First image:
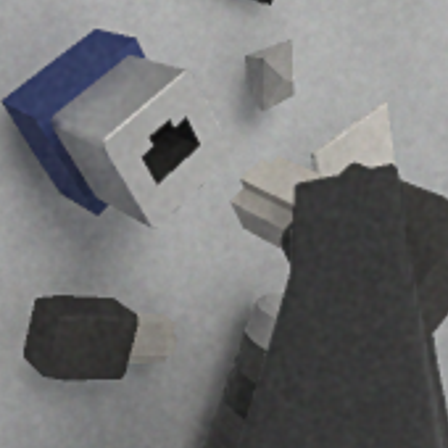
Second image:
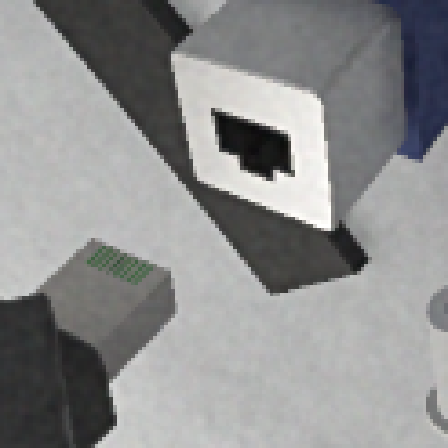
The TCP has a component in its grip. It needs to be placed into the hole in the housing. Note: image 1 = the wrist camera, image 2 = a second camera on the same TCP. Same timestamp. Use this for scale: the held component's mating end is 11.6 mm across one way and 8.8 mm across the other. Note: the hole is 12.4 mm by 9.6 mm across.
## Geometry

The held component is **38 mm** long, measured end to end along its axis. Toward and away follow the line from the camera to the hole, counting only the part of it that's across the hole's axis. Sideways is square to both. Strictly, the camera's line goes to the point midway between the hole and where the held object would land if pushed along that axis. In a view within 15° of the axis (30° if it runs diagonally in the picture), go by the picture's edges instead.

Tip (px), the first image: (259, 191)
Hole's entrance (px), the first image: (171, 151)
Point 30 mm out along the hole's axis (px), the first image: (283, 194)
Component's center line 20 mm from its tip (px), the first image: (351, 235)
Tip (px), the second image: (135, 273)
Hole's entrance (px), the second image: (252, 142)
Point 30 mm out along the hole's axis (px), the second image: (103, 293)
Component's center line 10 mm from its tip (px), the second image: (80, 327)
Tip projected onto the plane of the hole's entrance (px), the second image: (260, 145)
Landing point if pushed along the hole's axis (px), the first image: (167, 154)
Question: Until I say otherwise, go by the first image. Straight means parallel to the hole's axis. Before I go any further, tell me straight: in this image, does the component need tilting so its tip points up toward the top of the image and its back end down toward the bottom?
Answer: No
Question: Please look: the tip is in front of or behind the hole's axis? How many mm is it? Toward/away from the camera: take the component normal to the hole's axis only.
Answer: In front, 1 mm
